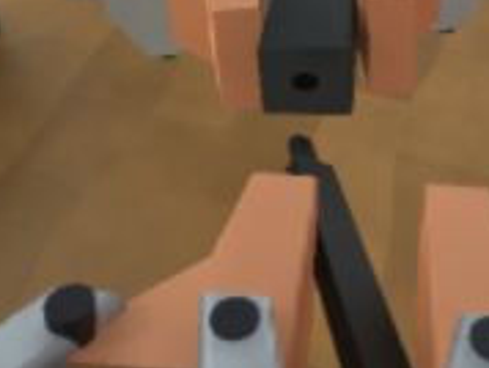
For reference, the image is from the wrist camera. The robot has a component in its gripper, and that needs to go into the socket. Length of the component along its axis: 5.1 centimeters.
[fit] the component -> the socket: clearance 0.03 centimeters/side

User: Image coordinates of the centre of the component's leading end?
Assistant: (299, 143)

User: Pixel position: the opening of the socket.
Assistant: (305, 82)

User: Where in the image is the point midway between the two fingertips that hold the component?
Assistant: (367, 248)

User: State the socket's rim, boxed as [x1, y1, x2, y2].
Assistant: [291, 73, 319, 90]

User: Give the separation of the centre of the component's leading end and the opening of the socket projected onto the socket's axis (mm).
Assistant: 12.2

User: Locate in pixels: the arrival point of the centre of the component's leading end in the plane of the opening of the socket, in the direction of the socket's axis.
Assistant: (308, 93)

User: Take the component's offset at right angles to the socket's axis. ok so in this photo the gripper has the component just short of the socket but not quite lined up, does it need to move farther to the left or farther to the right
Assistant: farther to the left

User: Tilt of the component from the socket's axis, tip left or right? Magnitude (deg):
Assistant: 17 degrees left

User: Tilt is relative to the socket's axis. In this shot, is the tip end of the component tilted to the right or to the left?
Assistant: It's tilted to the left.

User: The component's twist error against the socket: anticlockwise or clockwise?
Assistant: The twist error is clockwise.

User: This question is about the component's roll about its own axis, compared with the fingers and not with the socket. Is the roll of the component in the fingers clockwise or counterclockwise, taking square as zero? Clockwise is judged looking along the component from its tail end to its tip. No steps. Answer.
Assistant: clockwise

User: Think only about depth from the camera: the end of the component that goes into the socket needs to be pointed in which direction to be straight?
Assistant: Toward the camera

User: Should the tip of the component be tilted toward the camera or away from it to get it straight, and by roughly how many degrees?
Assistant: Toward the camera, 8°

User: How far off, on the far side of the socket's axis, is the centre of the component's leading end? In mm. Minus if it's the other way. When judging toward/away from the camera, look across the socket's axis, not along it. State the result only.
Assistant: 2.2

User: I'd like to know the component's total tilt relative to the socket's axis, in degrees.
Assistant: 19
